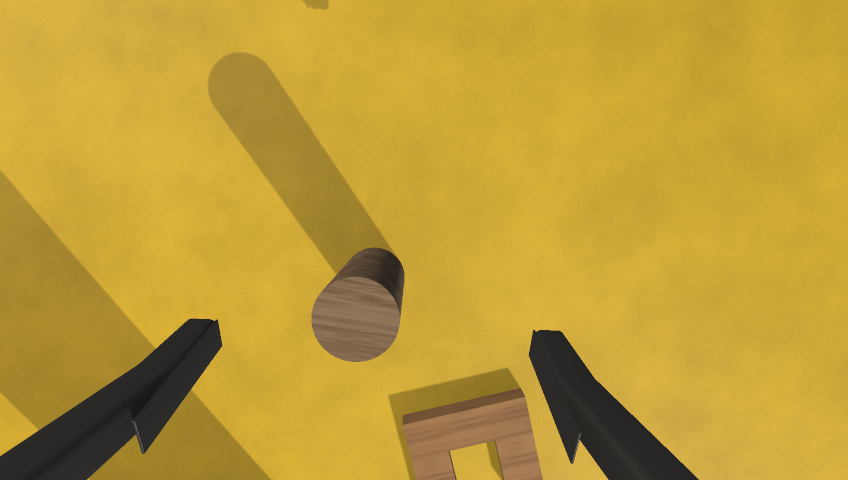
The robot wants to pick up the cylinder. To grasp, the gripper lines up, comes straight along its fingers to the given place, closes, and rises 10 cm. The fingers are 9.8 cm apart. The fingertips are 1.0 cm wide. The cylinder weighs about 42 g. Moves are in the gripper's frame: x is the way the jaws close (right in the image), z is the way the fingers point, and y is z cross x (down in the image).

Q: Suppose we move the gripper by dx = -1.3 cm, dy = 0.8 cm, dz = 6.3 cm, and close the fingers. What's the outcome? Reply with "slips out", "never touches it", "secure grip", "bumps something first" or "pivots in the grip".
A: secure grip

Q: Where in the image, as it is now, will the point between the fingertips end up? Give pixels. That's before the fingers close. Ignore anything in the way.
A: [363, 270]
